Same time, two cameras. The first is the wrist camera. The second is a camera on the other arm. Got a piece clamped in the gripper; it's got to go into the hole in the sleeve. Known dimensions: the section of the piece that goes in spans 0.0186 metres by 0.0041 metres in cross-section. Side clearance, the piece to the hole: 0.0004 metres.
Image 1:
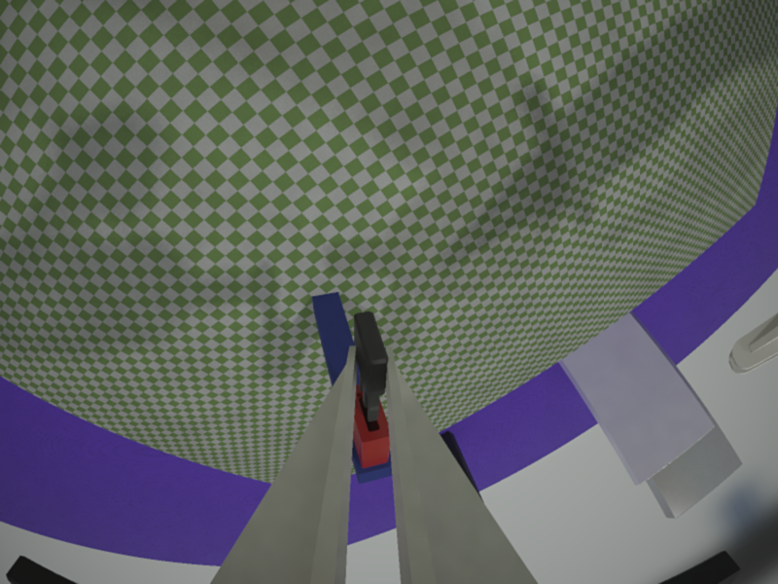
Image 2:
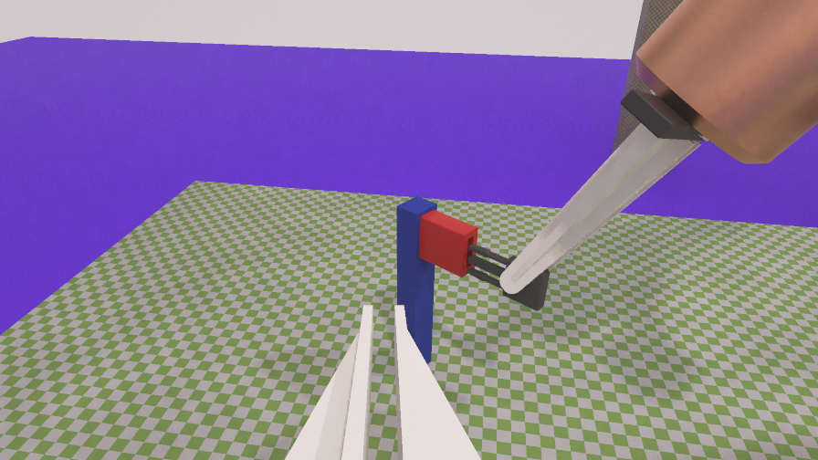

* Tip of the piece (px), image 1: (368, 403)
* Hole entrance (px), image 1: (368, 410)
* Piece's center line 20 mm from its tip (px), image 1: (369, 377)
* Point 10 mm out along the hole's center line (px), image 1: (368, 398)
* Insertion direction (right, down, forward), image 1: [-0.06, 0.72, 0.69]
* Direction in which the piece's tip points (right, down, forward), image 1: [-0.06, 0.72, 0.69]
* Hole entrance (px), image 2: (469, 252)
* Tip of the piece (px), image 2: (469, 258)
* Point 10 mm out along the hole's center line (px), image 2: (485, 259)
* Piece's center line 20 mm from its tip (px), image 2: (500, 272)
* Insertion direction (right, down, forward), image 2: [-0.75, -0.33, 0.58]
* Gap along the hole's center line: 0.9 mm
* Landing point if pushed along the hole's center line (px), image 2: (468, 257)
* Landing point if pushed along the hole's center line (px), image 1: (368, 404)

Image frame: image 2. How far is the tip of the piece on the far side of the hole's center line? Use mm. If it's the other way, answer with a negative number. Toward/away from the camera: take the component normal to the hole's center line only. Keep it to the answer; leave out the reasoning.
0.9

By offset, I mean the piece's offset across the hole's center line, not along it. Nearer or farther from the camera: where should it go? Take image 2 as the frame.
nearer

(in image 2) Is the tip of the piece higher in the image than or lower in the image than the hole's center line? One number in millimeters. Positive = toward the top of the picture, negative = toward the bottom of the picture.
-2.8

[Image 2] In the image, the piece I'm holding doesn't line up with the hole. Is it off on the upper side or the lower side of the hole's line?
lower

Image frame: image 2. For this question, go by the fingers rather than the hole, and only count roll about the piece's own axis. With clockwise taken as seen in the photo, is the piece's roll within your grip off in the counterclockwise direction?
Yes

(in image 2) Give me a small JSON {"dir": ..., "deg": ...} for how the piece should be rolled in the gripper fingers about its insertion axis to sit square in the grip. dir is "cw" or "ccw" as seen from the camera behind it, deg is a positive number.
{"dir": "cw", "deg": 13.6}
